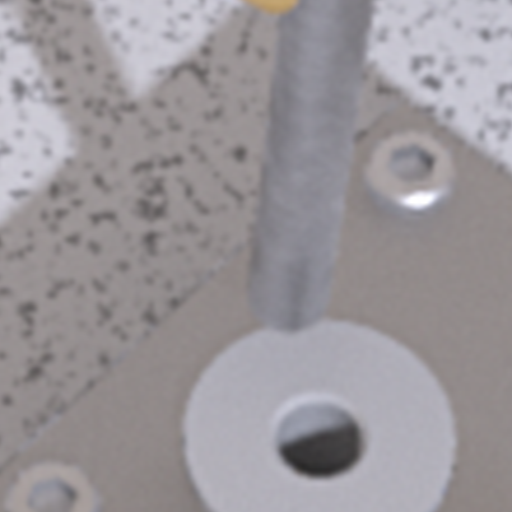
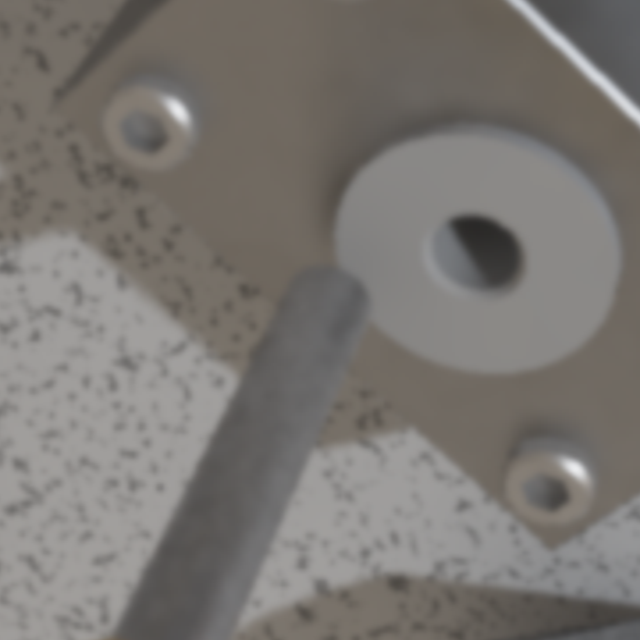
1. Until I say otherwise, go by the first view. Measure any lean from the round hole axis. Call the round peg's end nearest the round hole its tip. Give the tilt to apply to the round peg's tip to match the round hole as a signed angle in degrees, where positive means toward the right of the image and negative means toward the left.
+2°

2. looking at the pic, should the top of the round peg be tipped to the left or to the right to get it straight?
left

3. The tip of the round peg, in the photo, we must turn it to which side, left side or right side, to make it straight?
right

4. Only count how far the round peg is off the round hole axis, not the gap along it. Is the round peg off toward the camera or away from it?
away

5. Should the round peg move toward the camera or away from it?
toward

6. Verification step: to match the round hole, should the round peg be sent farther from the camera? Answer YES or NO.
NO

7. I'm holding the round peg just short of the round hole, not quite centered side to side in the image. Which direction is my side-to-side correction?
Rightward.

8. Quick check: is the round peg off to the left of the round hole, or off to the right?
It's off to the left.
